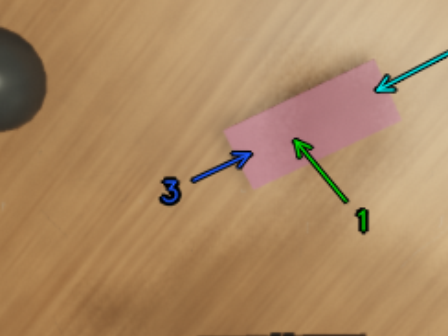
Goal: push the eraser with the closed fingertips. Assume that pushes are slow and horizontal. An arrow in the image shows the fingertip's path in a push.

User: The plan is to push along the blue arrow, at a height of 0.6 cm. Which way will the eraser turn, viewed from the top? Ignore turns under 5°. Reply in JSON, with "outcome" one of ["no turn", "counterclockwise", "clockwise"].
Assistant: {"outcome": "no turn"}
